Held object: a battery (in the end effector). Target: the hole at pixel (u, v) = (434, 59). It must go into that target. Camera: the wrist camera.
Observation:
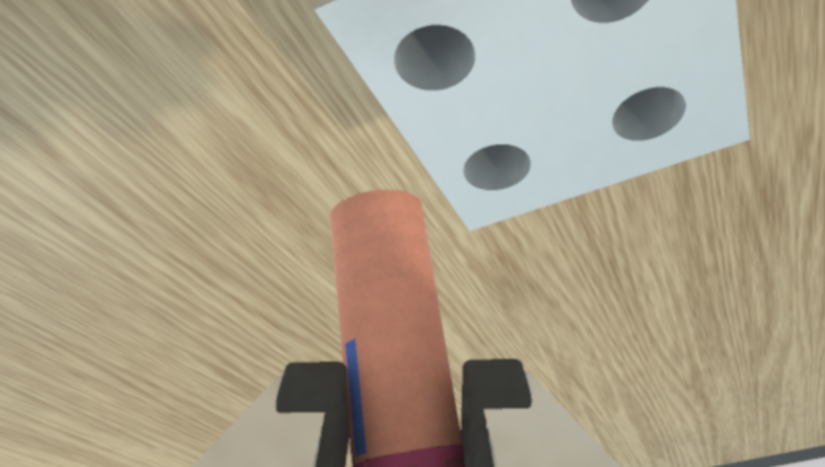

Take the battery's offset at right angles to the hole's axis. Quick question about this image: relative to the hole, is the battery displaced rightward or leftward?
It's displaced leftward.

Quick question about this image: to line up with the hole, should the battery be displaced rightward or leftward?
It should be displaced rightward.

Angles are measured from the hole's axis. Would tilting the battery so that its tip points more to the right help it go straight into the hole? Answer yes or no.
yes

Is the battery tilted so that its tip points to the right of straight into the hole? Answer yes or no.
no

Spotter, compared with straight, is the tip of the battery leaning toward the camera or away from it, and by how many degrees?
Toward the camera, 15°

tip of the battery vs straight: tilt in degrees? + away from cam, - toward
-15°

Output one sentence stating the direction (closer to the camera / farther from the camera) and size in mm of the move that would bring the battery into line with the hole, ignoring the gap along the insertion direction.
Move it 6.3 mm closer to the camera.
